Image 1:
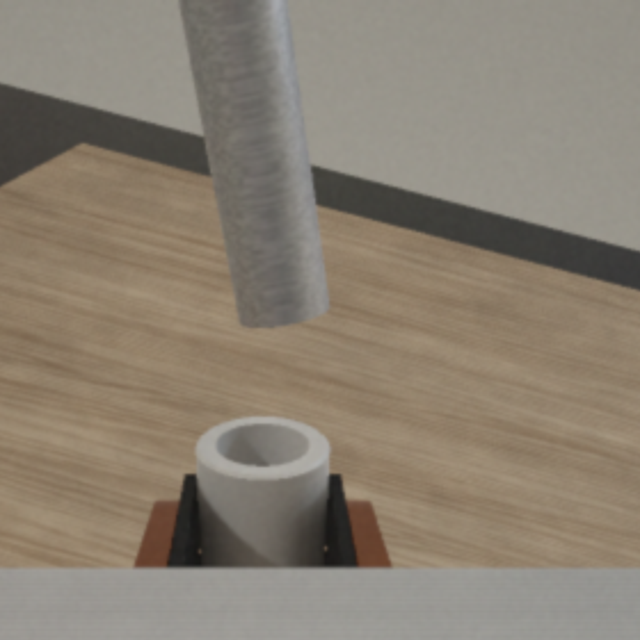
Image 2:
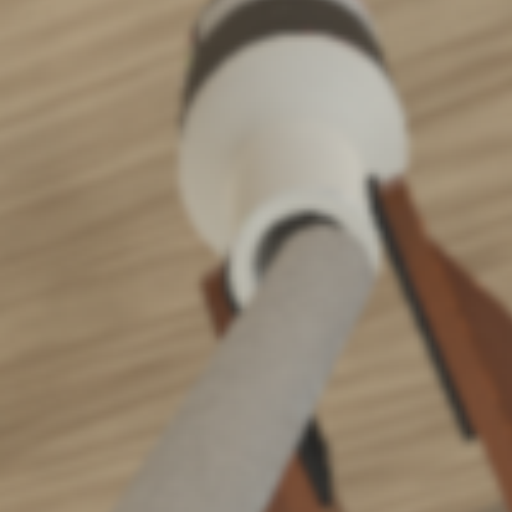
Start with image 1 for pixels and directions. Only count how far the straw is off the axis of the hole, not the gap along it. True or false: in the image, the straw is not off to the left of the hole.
True
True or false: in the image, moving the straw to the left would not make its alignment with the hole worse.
True
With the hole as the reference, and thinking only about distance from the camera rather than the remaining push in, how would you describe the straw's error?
Further from the camera than the target
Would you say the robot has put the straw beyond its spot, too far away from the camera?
Yes
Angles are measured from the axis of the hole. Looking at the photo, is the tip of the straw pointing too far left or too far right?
It's pointing too far right.
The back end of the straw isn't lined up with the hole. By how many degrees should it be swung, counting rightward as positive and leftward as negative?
+10°
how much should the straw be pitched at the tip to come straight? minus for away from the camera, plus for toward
-5°
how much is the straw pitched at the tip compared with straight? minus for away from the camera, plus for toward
+5°
